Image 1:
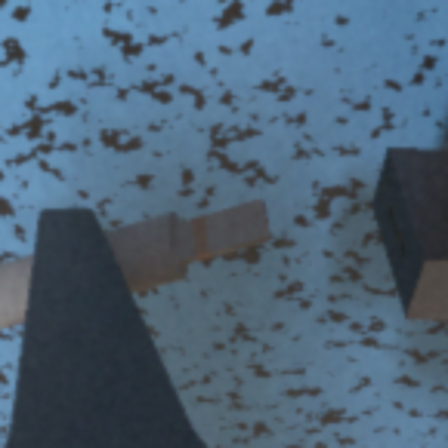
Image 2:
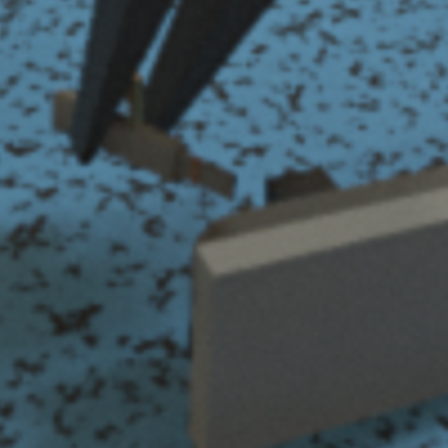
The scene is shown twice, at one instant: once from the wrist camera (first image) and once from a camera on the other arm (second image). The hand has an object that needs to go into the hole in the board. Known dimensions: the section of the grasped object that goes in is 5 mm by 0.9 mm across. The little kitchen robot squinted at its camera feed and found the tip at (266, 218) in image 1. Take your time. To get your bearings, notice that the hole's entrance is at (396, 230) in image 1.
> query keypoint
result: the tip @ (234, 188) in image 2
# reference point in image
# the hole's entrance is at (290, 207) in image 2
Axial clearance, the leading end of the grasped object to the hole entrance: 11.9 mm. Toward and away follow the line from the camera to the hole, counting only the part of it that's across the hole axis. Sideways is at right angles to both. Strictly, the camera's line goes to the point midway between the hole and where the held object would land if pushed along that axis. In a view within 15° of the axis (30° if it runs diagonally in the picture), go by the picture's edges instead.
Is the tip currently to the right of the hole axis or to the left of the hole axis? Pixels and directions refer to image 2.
Left
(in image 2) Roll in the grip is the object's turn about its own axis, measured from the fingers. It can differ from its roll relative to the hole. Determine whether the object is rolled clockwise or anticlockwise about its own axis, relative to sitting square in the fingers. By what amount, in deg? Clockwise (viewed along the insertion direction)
Unclear from this view: probably between 37.0 deg clockwise and 4.0 deg clockwise. A closer look or another angle would help.
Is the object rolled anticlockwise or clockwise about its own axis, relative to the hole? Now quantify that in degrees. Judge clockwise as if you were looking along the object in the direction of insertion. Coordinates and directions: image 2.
Can't tell exactly from this view: somewhere between 7.0 deg clockwise and 25.0 deg anticlockwise. I'd look again from closer, or from another side.
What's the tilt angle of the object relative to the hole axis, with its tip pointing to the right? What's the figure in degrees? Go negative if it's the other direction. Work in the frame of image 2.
26.4
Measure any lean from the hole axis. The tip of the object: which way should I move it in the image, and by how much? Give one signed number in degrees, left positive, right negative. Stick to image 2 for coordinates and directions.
26.4°
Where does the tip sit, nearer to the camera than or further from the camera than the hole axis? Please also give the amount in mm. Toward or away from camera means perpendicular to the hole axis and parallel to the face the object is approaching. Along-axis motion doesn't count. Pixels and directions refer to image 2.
Further, 1 mm
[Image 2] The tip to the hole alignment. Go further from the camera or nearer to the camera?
Nearer
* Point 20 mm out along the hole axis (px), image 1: (198, 221)
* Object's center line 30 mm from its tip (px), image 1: (33, 286)
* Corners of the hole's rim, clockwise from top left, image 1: (390, 205), (404, 249), (402, 256), (388, 212)
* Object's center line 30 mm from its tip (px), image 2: (92, 123)
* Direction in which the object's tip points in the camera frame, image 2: [0.79, 0.44, -0.43]
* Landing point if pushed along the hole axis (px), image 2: (265, 232)
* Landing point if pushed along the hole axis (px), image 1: (379, 223)
